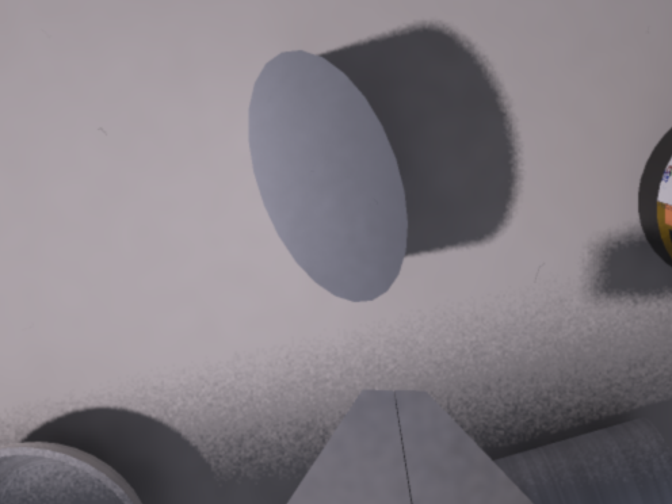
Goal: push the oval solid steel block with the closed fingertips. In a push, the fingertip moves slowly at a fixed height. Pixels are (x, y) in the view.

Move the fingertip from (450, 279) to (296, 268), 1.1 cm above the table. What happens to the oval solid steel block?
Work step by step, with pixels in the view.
In the view, it goes mostly left.
The center of mass is at (332, 173). Projected to the push's height, it's at (333, 169).
The push's line passes below the center of mass.
Pushing left, below the center of mass, turns it clockwise.
Answer: It slides, and turns clockwise by about 50° (seen from above).
